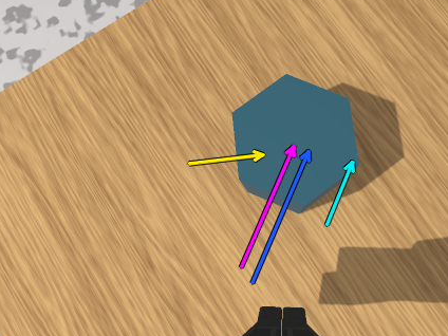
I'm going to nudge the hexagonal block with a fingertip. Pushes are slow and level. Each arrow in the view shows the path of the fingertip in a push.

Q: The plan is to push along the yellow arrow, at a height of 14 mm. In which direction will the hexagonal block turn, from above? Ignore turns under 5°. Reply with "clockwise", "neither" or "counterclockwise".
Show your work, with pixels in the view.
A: The push goes from [189, 163] to [262, 154].
In the view, it goes mostly right.
The center of mass is at [293, 150].
The push's line passes through the center of mass.
Pushing right, through the center of mass, slides it with almost no turn.
Answer: neither
